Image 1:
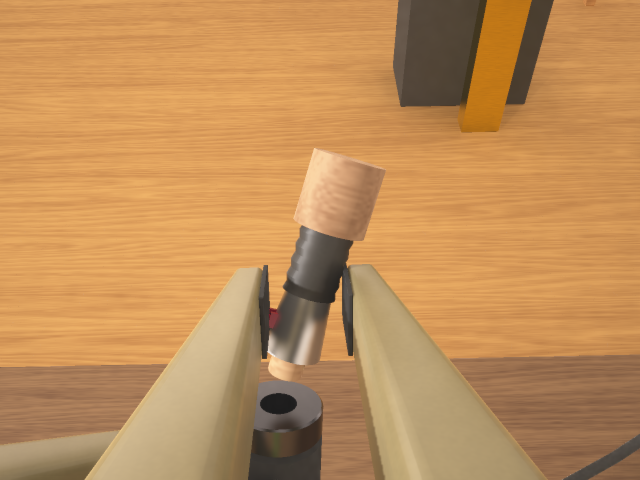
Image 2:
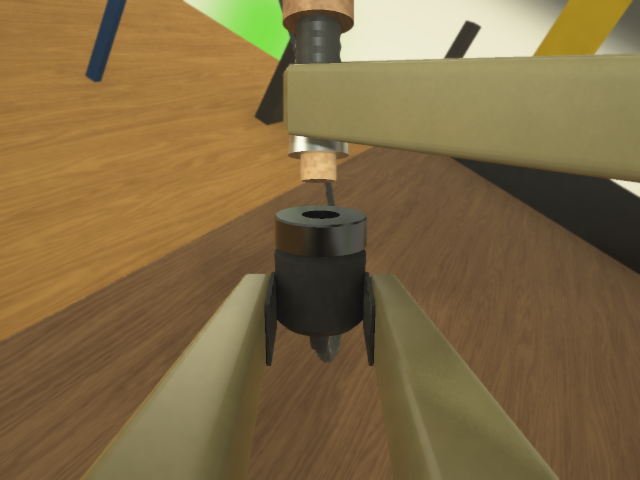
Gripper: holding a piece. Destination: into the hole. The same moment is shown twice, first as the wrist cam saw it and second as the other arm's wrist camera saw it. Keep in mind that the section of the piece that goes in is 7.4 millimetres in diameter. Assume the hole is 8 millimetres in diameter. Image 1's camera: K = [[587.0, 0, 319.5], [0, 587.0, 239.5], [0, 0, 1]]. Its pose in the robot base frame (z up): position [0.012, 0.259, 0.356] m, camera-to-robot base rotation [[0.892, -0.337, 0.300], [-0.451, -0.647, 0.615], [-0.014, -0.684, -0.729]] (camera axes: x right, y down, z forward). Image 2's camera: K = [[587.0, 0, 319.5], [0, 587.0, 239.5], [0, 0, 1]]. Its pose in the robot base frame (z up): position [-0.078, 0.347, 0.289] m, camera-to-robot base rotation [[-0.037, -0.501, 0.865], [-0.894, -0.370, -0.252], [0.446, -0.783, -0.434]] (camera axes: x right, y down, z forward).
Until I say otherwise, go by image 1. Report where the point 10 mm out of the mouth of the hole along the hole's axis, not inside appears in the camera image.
(279, 362)

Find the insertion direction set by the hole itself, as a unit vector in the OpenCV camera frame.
[-0.03, 0.95, 0.30]

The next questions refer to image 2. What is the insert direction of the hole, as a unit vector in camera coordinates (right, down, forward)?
[-0.01, 0.97, 0.26]

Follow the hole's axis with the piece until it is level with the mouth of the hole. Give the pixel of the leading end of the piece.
(318, 212)

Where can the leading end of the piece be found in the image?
(318, 181)

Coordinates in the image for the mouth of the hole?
(320, 214)

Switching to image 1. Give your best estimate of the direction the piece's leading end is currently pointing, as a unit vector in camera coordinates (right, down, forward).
[-0.29, 0.94, 0.19]

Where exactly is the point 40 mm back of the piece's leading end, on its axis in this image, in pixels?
(339, 194)

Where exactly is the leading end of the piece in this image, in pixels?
(284, 373)

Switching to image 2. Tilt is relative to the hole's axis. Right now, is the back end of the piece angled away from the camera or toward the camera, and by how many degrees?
Away from the camera, 16.1 degrees

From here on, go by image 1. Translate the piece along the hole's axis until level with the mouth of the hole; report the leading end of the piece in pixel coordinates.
(284, 400)

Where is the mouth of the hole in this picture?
(278, 403)

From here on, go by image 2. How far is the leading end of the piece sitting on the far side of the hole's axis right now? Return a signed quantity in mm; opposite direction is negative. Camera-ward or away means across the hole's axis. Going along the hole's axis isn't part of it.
1.4

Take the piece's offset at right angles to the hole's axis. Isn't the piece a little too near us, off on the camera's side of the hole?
No

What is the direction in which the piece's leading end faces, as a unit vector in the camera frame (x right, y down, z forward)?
[0.00, 1.00, -0.02]

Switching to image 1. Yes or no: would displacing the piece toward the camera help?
Yes

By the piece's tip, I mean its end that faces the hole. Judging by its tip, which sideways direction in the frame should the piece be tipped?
Right

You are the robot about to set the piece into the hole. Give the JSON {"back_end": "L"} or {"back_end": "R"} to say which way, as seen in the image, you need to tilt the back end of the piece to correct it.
{"back_end": "L"}
